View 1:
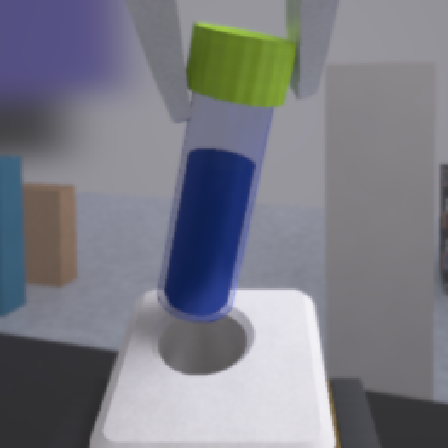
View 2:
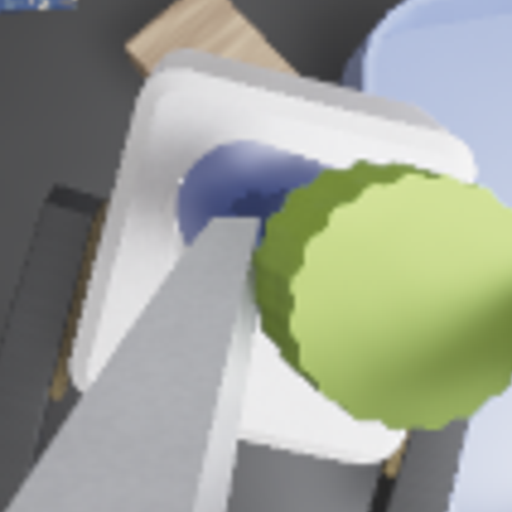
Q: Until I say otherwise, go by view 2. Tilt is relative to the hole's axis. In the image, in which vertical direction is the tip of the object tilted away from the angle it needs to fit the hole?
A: Down
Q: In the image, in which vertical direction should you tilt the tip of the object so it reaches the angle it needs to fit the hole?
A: Up
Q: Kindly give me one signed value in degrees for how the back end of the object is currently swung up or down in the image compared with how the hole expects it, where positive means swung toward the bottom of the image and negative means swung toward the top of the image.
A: -4°
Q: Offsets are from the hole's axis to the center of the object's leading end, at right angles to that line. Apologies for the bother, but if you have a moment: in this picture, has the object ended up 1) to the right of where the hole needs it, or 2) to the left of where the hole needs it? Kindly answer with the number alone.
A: 2
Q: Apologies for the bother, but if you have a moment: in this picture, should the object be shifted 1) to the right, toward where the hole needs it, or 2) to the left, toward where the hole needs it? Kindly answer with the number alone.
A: 1
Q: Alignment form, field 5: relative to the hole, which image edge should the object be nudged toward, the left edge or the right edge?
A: Right edge
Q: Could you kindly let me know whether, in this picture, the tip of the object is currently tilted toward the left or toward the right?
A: The tip is tilted toward the left.
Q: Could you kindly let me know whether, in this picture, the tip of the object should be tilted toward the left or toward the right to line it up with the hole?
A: The tip should be tilted toward the right.
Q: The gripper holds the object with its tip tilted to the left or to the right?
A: The tip is tilted to the left.
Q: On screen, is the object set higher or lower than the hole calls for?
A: higher
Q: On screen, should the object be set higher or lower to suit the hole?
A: lower
